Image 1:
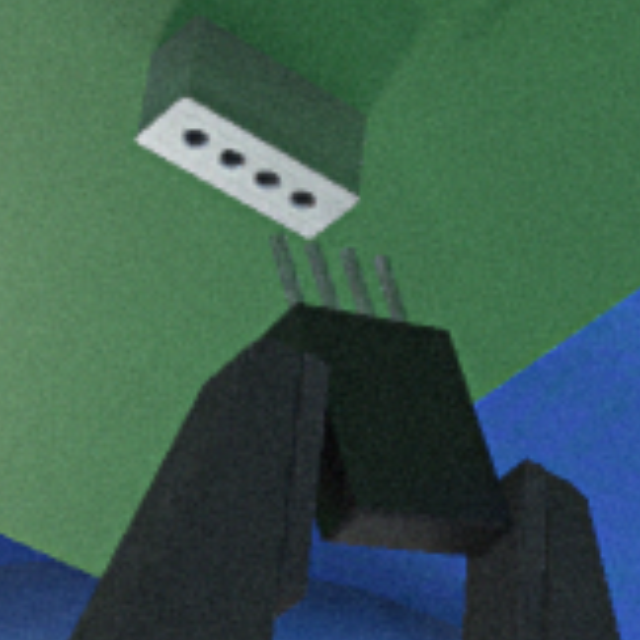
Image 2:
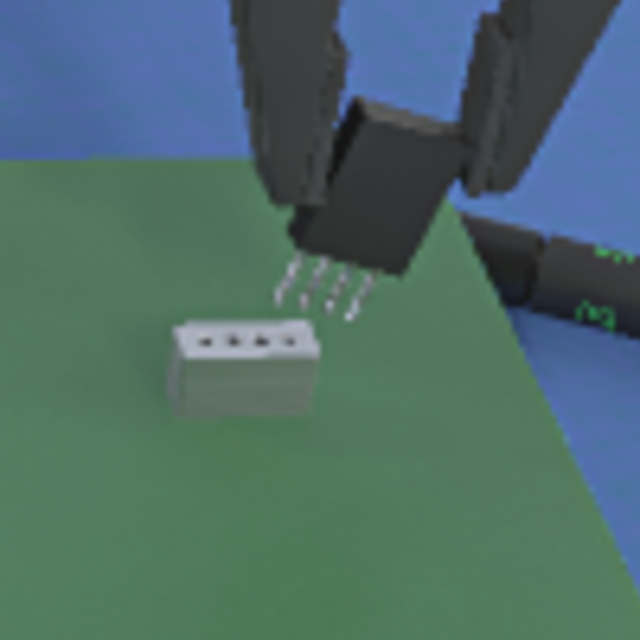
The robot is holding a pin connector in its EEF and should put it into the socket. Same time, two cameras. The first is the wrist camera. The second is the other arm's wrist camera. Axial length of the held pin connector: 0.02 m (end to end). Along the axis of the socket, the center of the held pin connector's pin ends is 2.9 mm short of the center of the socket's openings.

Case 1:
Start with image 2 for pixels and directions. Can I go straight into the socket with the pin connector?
Not yet. Swing the pin connector's rear end 15.5° left and 12.6° to the near side, pivoting on its tip. Roll it 3.2° clockwise, as seen from its rear end. Shift the pin connector 5.5 mm left and 2.3 mm to the near side. Then slide it straight in.
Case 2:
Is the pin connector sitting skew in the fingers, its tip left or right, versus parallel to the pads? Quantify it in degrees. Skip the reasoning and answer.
19.2° left
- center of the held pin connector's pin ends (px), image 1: (329,249)
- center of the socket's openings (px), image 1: (249,170)
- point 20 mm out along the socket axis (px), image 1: (212,438)
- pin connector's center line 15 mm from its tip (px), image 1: (396,459)
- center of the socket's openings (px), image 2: (247,339)
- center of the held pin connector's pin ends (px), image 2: (314,310)
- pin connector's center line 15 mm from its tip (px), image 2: (387,169)
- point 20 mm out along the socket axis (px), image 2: (279,155)
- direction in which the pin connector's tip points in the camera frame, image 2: [-0.40, 0.80, 0.45]
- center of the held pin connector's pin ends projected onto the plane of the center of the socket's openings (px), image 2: (309,335)
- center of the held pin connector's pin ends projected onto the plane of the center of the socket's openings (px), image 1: (333,213)
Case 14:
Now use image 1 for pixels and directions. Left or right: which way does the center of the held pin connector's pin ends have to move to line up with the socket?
left
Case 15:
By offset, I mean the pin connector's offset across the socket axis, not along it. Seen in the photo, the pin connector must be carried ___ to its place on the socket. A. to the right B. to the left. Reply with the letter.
B
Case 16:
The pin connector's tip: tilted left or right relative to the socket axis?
left
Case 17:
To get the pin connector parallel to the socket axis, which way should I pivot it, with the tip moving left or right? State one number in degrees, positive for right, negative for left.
19.3
